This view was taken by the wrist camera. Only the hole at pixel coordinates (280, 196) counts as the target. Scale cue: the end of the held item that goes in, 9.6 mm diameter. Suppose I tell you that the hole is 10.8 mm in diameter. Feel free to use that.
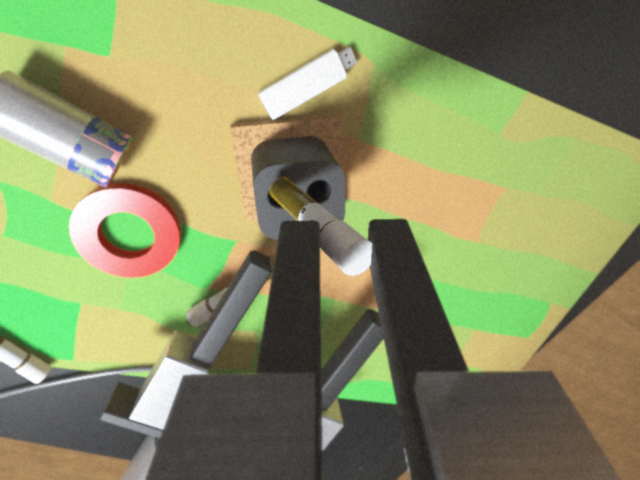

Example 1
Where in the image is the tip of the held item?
x=279, y=186

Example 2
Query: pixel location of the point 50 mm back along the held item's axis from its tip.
x=339, y=241

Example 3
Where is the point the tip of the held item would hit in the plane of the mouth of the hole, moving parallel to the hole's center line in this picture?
x=278, y=182

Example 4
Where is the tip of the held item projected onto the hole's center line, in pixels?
x=281, y=200

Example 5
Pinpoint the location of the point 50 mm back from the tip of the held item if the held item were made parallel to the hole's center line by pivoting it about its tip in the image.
x=293, y=250

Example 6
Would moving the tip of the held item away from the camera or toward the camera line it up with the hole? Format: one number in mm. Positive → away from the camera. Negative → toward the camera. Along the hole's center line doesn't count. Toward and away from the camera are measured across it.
6.2

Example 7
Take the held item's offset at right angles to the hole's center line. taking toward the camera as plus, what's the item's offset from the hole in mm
+6.2 mm

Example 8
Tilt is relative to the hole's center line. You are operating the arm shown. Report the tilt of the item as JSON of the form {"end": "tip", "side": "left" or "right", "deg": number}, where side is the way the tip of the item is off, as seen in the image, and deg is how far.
{"end": "tip", "side": "left", "deg": 17}

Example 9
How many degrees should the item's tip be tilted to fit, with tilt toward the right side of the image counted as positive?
17°
